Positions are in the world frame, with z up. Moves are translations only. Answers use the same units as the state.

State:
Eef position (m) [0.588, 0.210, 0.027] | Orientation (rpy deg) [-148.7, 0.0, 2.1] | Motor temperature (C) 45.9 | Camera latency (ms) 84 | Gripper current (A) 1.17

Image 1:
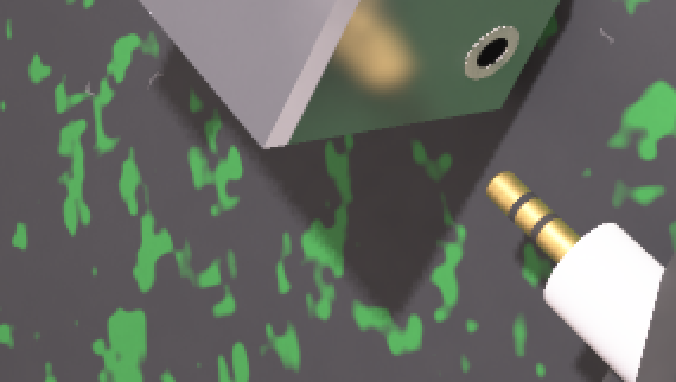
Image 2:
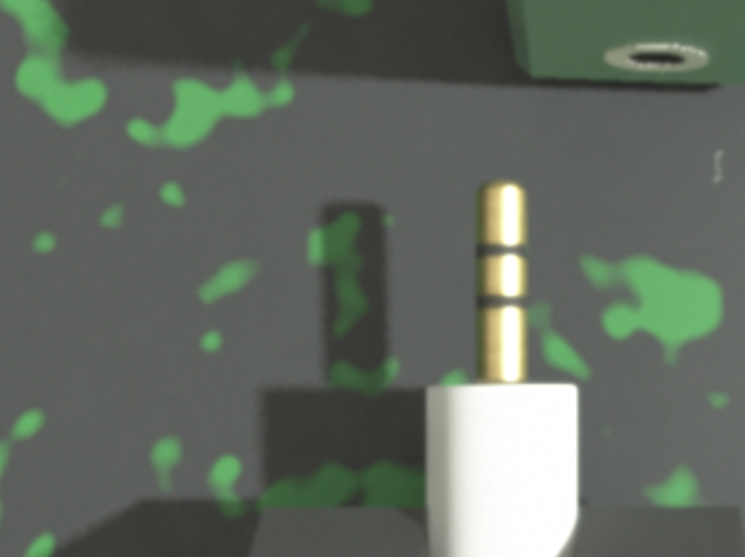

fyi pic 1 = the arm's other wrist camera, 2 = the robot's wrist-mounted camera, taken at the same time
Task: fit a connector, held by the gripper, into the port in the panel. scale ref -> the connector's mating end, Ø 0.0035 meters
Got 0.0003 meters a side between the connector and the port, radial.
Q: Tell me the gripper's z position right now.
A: 0.027 m
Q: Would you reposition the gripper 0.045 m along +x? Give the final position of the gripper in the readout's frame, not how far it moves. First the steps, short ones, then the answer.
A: Now at [0.588, 0.210, 0.027]
Move by [0.045, 0.000, 0.000]
x: 0.588 + 0.045 = 0.633
y: 0.210 + 0.000 = 0.210
z: 0.027 + 0.000 = 0.027
So: [0.633, 0.210, 0.027]
